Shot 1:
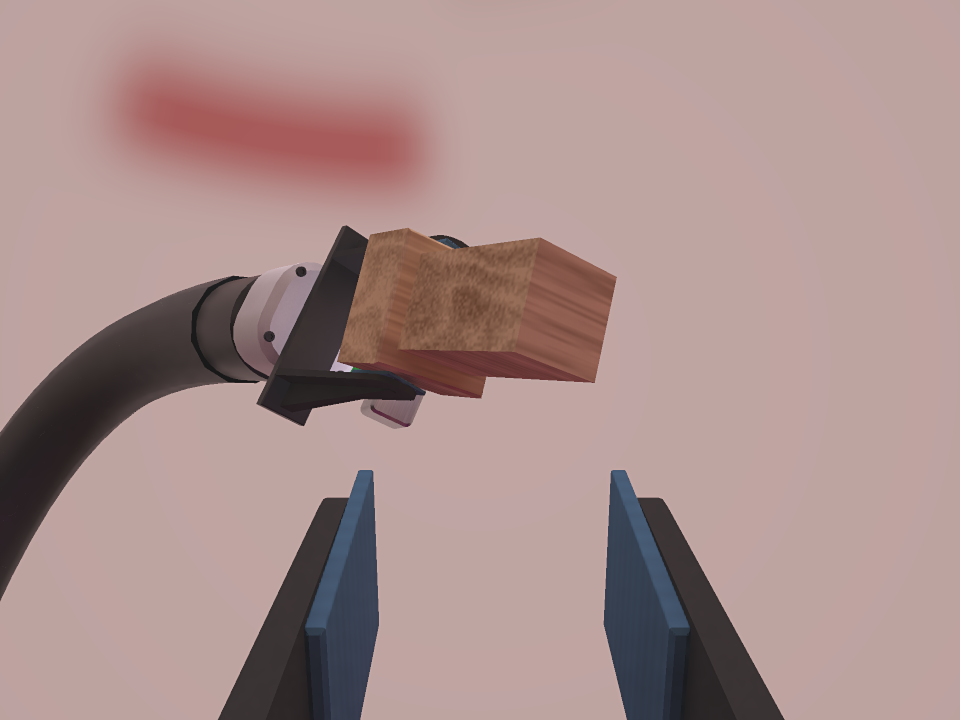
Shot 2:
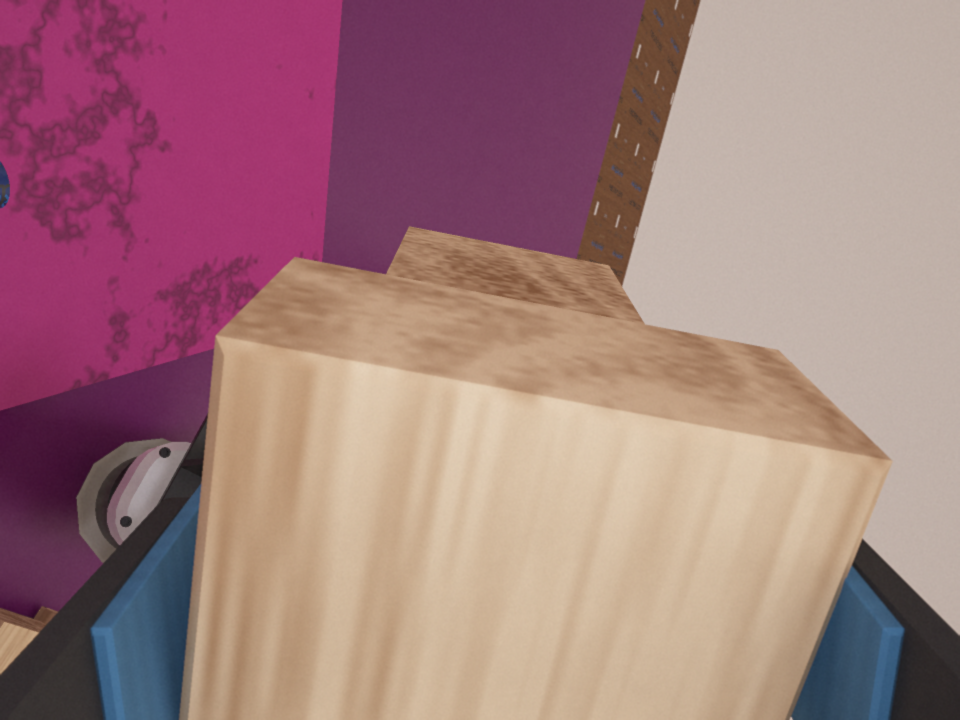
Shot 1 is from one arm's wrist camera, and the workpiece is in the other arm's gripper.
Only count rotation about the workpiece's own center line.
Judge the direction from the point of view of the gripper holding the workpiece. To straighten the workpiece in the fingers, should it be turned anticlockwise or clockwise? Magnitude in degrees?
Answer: 11° anticlockwise
